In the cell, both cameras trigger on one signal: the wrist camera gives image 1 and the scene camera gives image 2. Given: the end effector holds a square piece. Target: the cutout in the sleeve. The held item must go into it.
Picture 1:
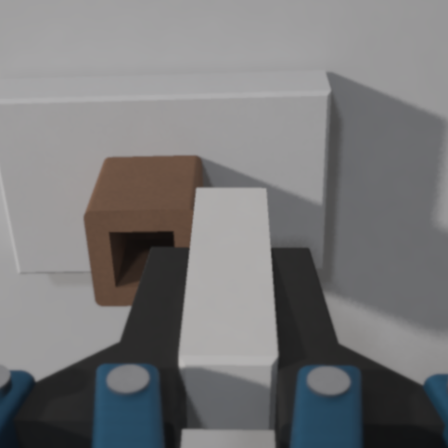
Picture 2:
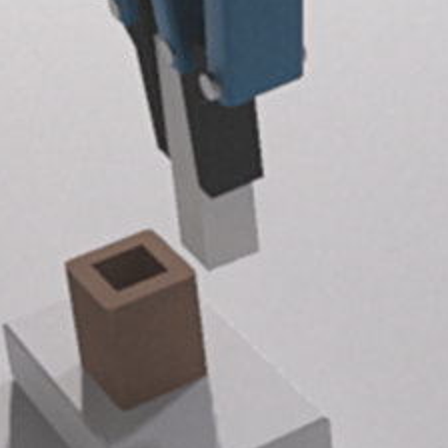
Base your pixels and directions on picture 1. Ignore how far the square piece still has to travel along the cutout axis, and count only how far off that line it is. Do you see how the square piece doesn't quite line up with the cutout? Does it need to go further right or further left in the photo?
It needs to go further left.
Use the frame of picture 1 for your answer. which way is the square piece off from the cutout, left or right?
right
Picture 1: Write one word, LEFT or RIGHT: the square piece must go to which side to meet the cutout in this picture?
LEFT
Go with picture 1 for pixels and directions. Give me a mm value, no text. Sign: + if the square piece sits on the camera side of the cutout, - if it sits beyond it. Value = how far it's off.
14.8
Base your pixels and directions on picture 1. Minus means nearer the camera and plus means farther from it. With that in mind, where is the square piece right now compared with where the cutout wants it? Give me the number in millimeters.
-14.8 mm
